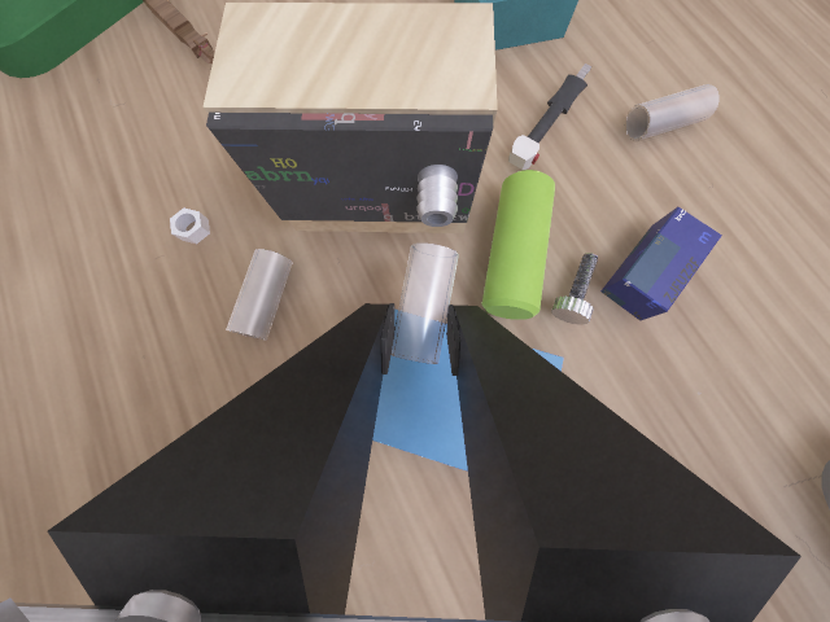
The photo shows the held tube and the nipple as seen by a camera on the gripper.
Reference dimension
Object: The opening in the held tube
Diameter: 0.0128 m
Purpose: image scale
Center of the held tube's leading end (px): (434, 250)
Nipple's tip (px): (437, 219)
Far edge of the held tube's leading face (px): (435, 256)
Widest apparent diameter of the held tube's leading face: 49 px
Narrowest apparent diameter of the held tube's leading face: 12 px
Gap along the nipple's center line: 7.6 mm
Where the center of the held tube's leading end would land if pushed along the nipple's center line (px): (435, 228)
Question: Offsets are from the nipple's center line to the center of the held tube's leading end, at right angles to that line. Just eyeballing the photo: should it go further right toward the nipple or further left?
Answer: It should go further right.
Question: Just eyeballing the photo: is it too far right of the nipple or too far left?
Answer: It's too far left.
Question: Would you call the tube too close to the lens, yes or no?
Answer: No
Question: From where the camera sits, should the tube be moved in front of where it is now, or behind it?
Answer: in front
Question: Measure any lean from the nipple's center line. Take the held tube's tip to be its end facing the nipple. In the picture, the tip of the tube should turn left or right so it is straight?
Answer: left
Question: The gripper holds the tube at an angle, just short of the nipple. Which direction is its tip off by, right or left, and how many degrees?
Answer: Right, 10 degrees
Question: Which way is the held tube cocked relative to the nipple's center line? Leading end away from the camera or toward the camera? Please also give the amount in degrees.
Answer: Toward, 10°
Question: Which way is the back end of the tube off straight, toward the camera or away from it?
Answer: Away from the camera, by 10°.
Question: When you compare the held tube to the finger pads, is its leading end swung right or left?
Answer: Right
